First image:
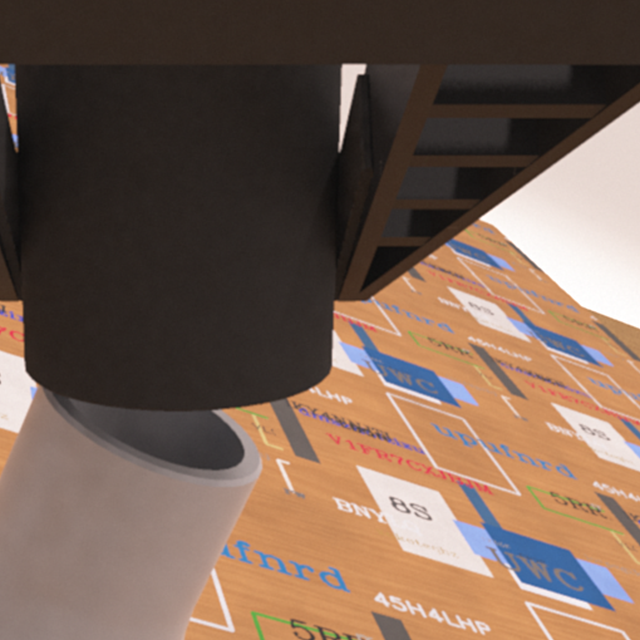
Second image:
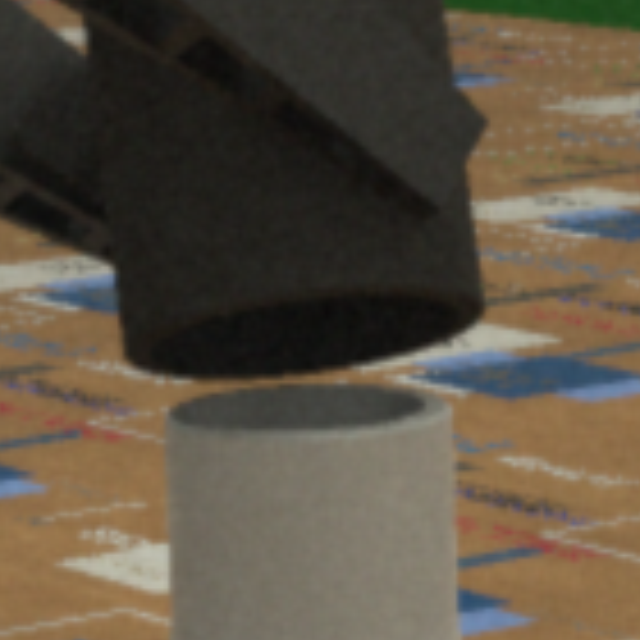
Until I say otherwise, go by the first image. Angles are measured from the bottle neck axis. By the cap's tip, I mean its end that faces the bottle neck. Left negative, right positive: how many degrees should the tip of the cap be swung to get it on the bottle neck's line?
-23.4°
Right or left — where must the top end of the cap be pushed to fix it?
It must be pushed to the right.
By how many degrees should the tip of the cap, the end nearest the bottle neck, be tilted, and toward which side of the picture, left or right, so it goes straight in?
23.4° to the left
